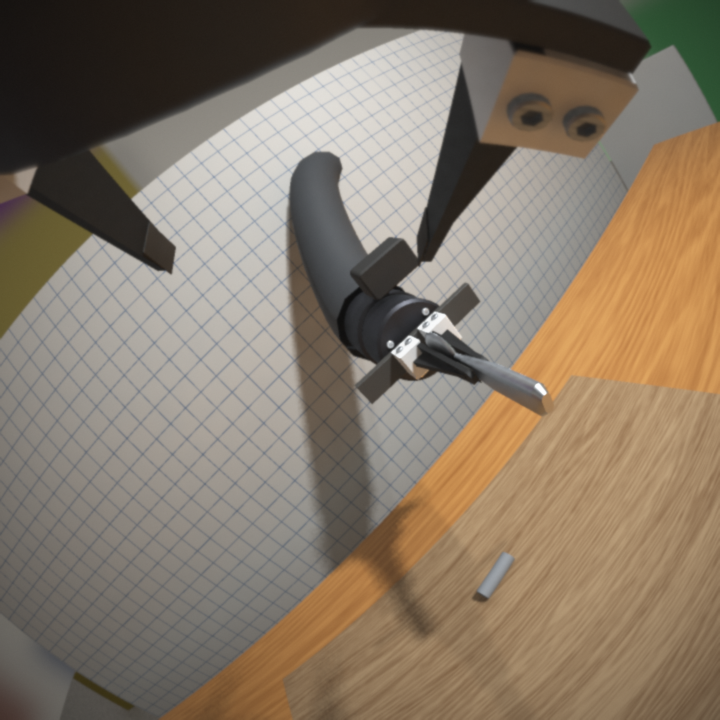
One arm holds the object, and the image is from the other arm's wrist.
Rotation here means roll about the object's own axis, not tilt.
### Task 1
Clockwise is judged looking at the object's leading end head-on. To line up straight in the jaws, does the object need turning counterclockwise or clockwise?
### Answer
Counterclockwise
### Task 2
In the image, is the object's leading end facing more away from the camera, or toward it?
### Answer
Toward
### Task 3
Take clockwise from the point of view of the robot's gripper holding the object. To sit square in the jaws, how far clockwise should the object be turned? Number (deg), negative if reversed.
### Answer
8
